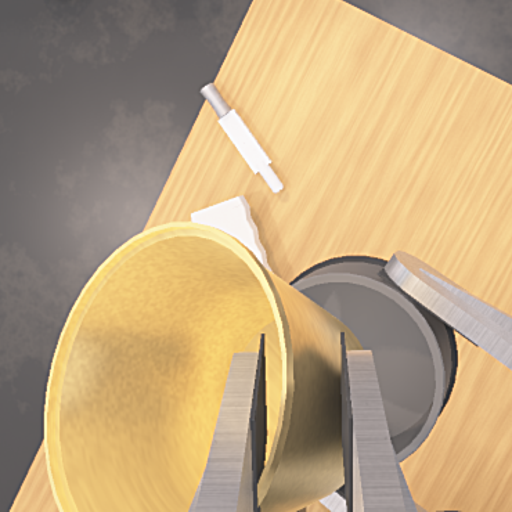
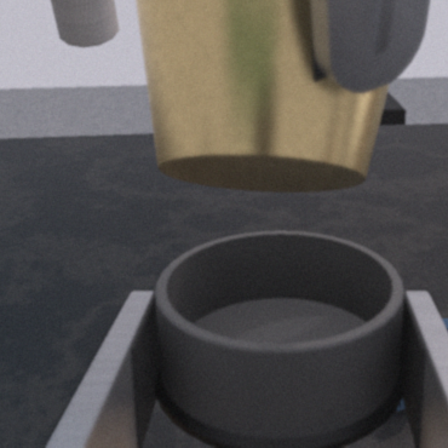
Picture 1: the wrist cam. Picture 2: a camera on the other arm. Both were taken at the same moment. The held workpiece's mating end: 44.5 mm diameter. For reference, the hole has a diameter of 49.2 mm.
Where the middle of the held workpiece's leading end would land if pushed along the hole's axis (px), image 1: (320, 375)
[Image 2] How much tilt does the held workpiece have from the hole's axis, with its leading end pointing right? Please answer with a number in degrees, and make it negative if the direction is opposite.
-3
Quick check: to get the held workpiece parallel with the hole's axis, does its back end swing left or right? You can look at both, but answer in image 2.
Left
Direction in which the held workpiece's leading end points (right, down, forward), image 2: [-0.05, 0.97, -0.22]
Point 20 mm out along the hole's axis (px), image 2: (279, 195)
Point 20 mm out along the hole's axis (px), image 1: (323, 399)
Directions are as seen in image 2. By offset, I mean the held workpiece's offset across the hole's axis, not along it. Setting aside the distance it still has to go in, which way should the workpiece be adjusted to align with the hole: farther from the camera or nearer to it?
Nearer
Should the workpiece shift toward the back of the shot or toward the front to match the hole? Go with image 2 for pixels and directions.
Toward the front
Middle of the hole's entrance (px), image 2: (279, 280)
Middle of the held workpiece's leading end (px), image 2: (262, 175)
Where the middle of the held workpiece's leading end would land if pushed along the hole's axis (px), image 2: (263, 270)
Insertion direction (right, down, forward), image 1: [0.24, -0.03, 0.97]
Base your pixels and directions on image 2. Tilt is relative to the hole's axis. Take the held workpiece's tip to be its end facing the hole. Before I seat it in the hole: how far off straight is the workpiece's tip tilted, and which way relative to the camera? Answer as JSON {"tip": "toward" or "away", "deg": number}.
{"tip": "toward", "deg": 30}
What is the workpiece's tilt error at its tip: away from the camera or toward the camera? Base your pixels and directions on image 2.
The tip is off by 30° toward the camera.
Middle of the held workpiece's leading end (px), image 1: (296, 403)
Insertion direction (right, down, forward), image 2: [0.00, 0.96, 0.29]
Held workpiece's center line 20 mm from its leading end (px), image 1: (240, 397)
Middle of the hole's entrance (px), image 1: (341, 375)
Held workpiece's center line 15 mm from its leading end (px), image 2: (266, 109)
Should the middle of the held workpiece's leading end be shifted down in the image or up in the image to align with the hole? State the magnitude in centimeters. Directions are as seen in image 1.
0.06 cm up
